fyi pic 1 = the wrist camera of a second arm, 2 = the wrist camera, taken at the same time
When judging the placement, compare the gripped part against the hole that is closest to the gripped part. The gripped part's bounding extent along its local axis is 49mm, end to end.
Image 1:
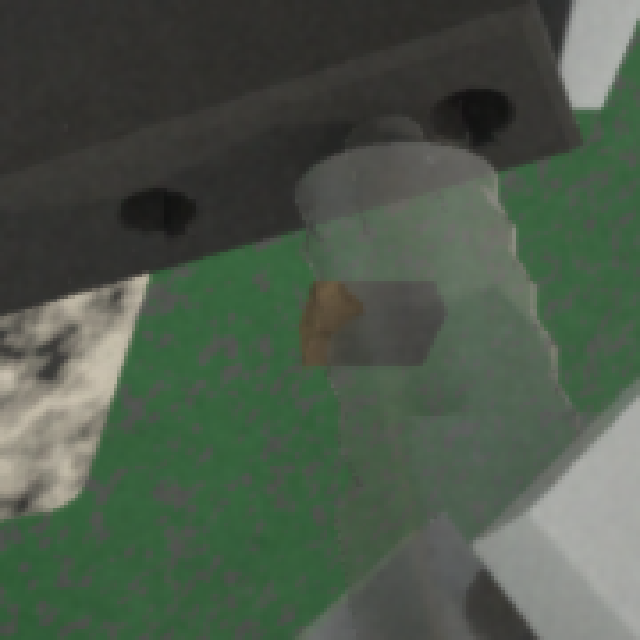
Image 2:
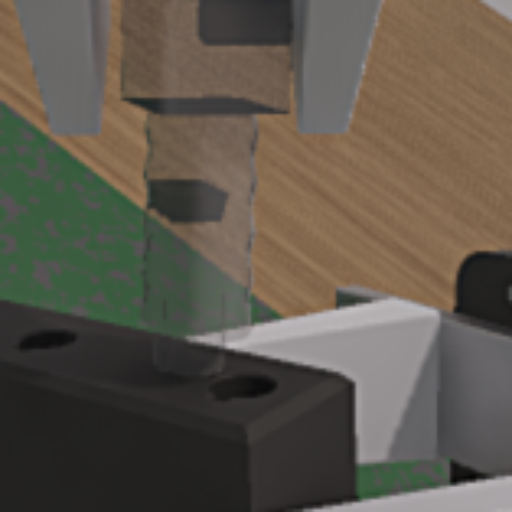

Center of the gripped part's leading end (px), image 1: (383, 139)
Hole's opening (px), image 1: (470, 118)
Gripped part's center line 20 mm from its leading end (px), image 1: (444, 372)
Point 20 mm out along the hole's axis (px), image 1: (530, 358)
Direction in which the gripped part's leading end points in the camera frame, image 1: [-0.09, -0.69, 0.72]
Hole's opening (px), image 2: (241, 385)
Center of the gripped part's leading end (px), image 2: (193, 366)
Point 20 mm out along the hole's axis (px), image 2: (234, 180)
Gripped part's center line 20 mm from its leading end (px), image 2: (199, 171)
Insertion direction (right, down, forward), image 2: [0.03, 1.00, 0.05]
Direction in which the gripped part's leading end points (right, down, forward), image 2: [-0.03, 1.00, 0.07]
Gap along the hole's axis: 0.3 mm
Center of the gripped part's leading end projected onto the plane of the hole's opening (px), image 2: (193, 369)
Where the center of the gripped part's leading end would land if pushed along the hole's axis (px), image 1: (383, 136)
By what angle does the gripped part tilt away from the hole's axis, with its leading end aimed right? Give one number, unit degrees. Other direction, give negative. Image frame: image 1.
-3
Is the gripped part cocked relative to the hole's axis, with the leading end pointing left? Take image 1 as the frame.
Yes
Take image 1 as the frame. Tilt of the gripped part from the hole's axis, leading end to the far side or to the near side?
Far side
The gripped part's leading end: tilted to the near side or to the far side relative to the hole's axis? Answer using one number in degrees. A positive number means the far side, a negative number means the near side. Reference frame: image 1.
2
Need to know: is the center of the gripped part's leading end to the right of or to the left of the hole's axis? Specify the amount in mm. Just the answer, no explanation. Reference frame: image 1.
6.8 mm left
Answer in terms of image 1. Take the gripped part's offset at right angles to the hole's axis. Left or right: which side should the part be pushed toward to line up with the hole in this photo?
right
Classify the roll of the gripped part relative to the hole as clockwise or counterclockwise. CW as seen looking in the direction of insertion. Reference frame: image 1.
Clockwise
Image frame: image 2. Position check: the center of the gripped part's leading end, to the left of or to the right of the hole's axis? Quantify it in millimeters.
4.7 mm left
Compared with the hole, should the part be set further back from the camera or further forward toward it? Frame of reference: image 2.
Further forward
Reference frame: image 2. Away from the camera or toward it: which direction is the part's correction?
Toward the camera.
